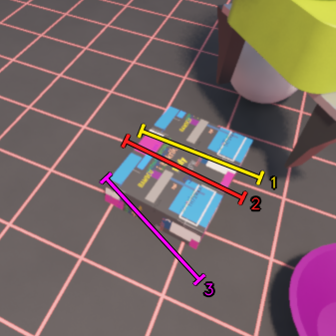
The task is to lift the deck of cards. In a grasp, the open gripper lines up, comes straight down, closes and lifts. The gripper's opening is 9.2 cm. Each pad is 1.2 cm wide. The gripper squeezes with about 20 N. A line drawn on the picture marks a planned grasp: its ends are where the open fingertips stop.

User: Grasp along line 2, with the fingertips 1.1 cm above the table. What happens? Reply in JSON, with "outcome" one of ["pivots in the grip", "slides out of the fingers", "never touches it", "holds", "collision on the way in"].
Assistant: {"outcome": "holds"}
